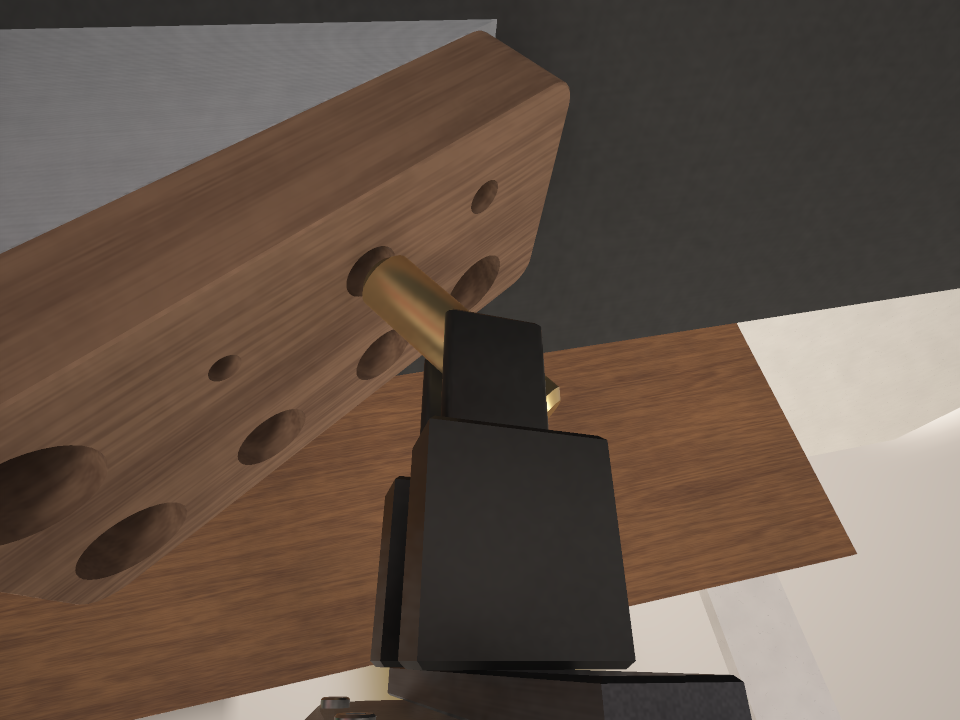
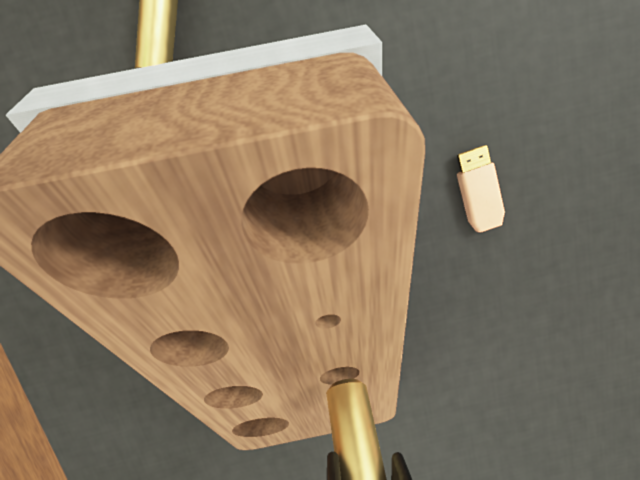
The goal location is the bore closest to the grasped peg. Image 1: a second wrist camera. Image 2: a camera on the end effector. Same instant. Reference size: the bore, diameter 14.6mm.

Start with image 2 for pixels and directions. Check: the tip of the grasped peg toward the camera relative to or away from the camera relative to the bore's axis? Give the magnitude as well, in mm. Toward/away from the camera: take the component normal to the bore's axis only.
away, 0.2 mm
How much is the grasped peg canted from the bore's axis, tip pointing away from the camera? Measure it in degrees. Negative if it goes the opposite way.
-1.7
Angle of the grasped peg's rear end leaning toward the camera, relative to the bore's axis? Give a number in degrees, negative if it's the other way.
-1.7
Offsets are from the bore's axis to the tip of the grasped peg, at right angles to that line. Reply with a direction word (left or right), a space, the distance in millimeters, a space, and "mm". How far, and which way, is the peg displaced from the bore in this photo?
right 1.4 mm
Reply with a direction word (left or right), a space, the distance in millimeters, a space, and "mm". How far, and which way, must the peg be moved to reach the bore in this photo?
left 1.4 mm
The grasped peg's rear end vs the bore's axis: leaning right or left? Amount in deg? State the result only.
left, 1.5°
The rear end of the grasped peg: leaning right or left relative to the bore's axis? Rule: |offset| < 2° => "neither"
neither
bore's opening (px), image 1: (371, 272)
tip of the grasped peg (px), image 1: (380, 275)
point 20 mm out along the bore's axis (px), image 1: (428, 324)
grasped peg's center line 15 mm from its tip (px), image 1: (425, 315)
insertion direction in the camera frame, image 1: [-0.71, -0.64, 0.30]
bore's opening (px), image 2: (339, 375)
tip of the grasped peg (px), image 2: (345, 384)
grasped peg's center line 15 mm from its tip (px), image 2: (353, 431)
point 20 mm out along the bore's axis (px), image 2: (351, 437)
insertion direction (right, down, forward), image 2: [-0.15, -0.71, 0.69]
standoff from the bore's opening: 3.2 mm
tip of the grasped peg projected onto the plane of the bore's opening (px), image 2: (343, 375)
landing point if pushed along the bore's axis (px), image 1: (371, 267)
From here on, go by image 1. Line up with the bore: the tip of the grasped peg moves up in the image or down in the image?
down
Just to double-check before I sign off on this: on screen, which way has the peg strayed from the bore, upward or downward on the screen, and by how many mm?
Upward, 0.8 mm
